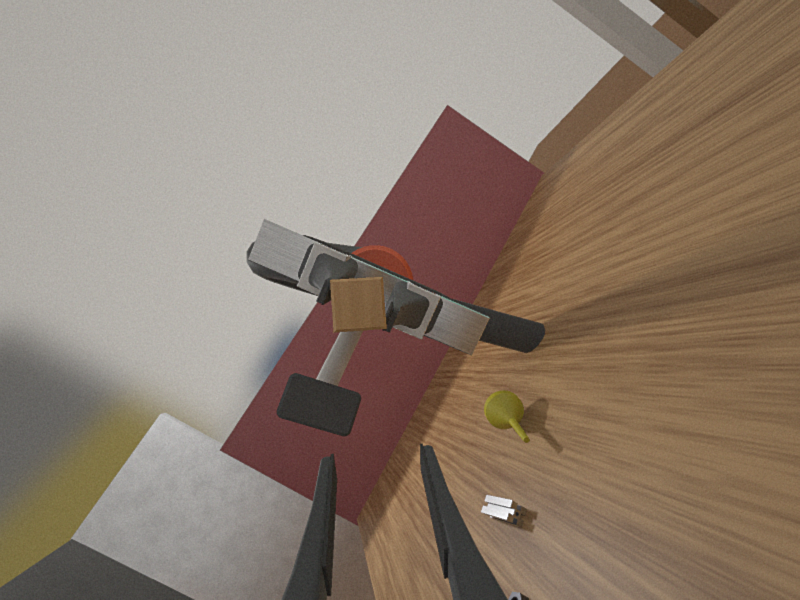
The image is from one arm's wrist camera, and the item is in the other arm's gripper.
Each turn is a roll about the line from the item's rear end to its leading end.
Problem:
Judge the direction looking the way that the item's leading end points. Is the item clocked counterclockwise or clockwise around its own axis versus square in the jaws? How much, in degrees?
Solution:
clockwise, 27 degrees

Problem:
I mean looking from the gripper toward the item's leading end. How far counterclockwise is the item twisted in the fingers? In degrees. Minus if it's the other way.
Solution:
-27

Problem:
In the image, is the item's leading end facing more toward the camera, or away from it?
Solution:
toward
